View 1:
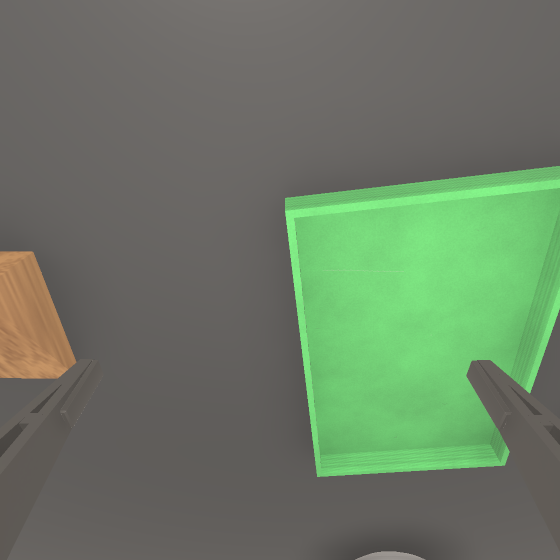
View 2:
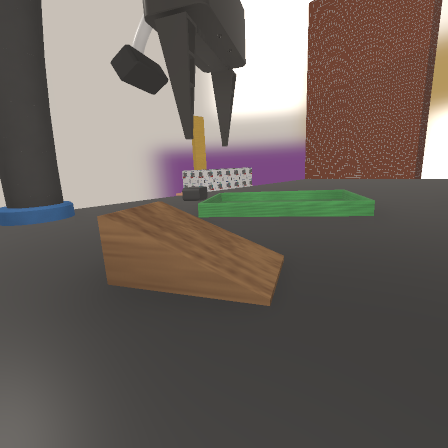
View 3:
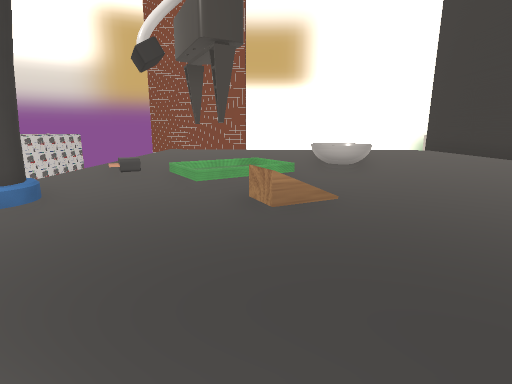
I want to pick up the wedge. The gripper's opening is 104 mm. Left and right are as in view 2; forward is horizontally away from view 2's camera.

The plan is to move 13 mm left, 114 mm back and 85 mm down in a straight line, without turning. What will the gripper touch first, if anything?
The wedge
